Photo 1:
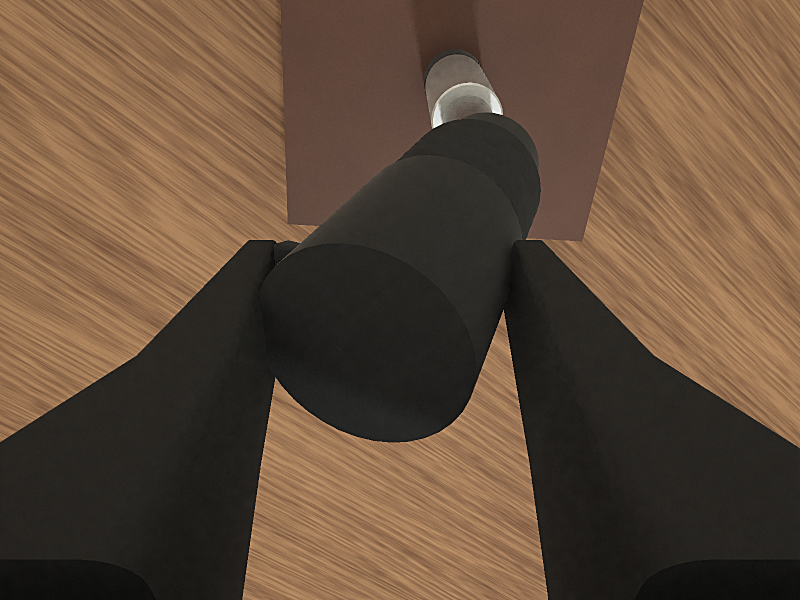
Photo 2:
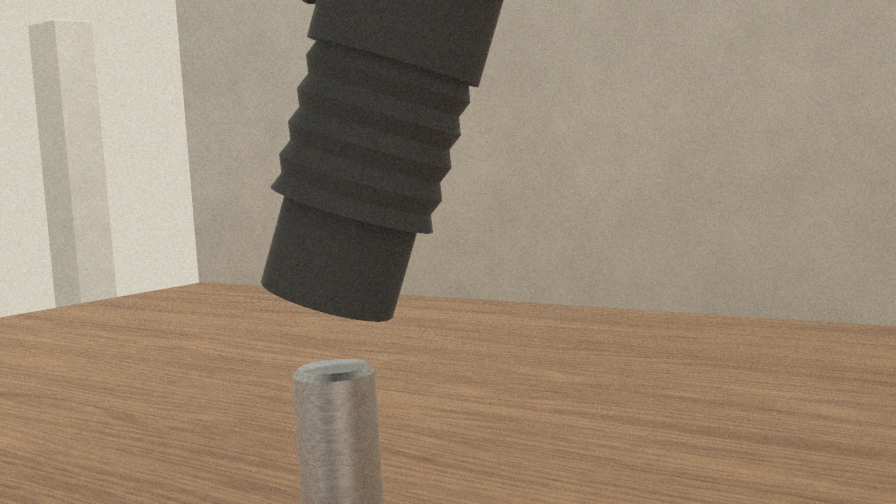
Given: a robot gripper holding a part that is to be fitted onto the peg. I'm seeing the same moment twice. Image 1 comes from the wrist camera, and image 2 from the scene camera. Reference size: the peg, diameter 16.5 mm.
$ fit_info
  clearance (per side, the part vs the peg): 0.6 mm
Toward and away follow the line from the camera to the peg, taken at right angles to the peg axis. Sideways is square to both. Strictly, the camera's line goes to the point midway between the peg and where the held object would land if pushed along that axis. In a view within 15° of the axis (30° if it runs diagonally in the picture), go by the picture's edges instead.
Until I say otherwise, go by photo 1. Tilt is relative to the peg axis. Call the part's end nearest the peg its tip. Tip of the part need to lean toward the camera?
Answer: Yes

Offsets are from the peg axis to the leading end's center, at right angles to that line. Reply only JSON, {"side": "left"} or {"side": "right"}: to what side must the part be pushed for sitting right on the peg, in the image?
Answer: {"side": "left"}

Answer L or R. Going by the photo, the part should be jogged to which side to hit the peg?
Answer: L

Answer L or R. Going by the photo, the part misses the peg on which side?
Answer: R

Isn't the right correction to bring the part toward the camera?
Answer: No

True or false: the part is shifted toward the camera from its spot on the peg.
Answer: True

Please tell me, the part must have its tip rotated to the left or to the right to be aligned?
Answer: To the left.

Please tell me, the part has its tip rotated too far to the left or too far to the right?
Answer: Too far to the right.

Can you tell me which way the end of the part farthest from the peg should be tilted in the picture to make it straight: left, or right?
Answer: Right
